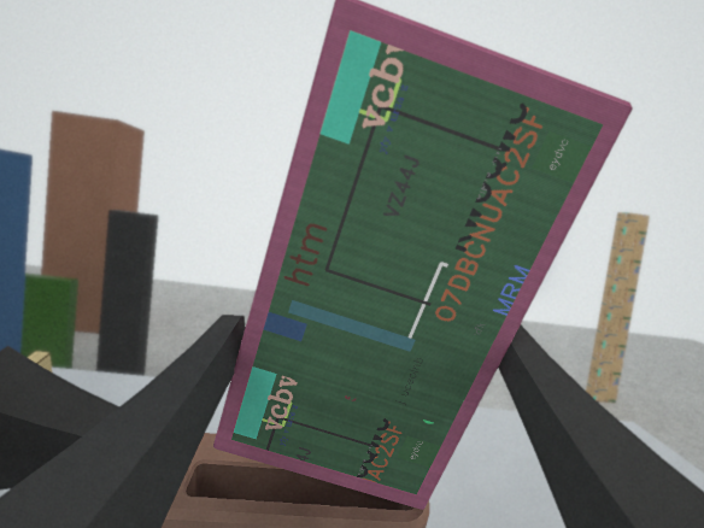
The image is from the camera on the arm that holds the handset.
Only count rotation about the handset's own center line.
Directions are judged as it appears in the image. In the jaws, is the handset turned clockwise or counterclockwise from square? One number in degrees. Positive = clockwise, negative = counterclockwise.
+2
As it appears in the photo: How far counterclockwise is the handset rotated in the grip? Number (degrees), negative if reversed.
-2
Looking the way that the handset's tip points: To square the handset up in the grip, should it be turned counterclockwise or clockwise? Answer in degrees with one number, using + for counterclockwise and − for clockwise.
+2
